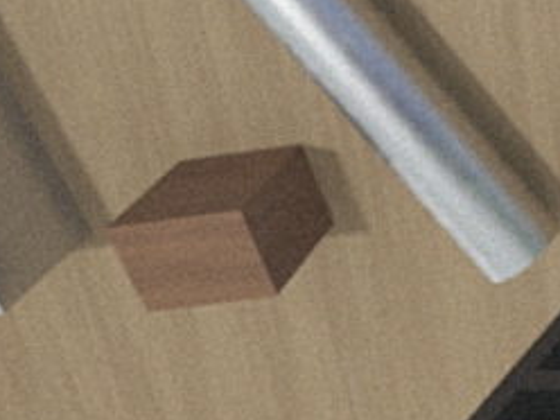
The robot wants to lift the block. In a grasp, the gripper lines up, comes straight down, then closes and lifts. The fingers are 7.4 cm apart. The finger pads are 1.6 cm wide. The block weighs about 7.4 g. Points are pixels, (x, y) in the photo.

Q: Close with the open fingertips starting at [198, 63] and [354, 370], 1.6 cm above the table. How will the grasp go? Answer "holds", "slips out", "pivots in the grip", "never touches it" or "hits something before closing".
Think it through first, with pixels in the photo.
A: Way in: clear.
The fingers overlap it by 0.7 cm from their tips.
Width at the pads: 1.9 cm
Once gripped, the pads press on it head-on.
Weight: about 7.4 g
Center of mass: [226, 225], 1.1 cm horizontally from the middle of where it's gripped
The pads can hold that.
Answer: holds
